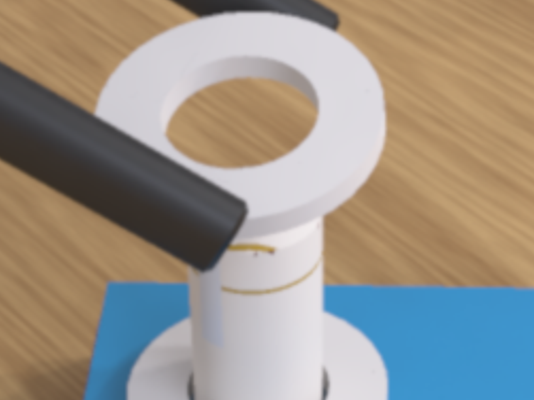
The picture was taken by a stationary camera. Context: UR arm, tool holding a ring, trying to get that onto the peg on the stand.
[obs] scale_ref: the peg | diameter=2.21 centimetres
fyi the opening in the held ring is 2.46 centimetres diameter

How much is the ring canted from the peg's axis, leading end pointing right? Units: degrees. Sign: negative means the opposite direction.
4
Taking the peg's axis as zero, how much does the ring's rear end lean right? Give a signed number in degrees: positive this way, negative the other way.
-4
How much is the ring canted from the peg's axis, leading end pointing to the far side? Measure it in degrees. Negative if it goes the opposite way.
11
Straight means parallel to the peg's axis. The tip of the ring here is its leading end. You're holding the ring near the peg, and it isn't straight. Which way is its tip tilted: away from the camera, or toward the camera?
away
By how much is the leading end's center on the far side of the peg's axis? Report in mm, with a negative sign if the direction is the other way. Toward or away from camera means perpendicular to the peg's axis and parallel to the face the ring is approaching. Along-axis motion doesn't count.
0
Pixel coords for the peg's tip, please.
(253, 200)
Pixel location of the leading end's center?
(243, 132)
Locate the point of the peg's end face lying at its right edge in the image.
(309, 198)
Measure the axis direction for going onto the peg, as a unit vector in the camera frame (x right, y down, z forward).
[-0.09, 0.81, 0.58]
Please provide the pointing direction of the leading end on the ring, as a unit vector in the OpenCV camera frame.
[-0.05, 0.68, 0.73]
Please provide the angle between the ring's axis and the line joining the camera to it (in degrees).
43°
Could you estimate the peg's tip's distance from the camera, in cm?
32.6 cm
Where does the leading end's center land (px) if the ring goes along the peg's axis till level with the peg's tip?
(245, 200)
